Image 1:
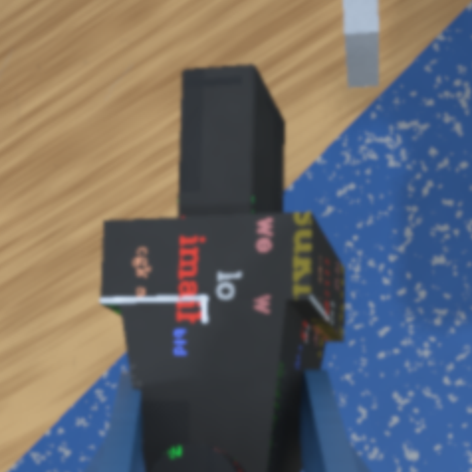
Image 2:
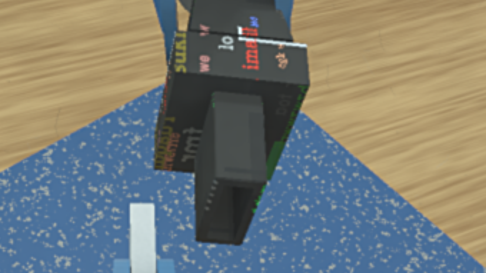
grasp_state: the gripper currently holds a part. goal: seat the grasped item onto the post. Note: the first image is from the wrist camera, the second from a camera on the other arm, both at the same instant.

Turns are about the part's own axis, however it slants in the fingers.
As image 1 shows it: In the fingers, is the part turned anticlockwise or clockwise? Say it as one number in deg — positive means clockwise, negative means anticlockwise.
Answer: -13
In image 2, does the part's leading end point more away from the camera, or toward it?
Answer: toward
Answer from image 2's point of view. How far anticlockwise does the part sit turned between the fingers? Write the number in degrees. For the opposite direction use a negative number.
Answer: -13
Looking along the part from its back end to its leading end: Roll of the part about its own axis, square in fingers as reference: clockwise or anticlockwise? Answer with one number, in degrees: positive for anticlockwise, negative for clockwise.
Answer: 13
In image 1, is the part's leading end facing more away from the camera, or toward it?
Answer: away
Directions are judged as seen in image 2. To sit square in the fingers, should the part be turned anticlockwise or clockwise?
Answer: anticlockwise
